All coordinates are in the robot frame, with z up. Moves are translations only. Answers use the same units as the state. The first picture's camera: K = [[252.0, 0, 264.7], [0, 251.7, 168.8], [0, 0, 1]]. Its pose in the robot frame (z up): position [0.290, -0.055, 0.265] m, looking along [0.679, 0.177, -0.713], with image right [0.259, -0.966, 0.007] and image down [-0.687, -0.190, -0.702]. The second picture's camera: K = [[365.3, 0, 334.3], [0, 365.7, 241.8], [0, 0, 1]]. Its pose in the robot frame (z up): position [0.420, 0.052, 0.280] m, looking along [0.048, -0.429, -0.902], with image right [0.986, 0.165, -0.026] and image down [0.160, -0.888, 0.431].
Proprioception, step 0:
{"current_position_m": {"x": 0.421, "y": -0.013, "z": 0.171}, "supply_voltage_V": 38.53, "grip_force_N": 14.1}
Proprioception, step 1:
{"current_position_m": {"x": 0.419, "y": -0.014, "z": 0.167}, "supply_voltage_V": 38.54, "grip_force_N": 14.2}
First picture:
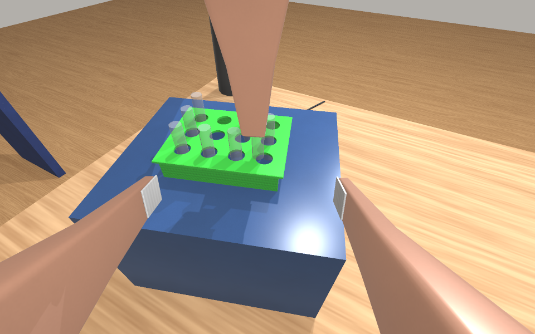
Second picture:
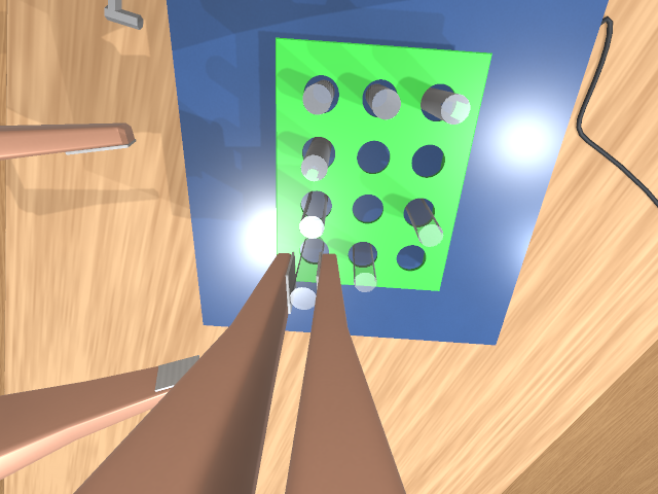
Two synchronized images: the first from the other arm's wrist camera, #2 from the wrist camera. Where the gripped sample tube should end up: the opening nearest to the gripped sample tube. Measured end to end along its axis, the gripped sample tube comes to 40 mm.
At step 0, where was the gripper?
{"x": 0.421, "y": -0.013, "z": 0.171}
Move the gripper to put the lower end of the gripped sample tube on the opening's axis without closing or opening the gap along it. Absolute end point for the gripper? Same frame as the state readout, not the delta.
{"x": 0.420, "y": -0.019, "z": 0.167}
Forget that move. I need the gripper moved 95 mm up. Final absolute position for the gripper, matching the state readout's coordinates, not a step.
{"x": 0.419, "y": -0.014, "z": 0.262}
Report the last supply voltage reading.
38.54 V
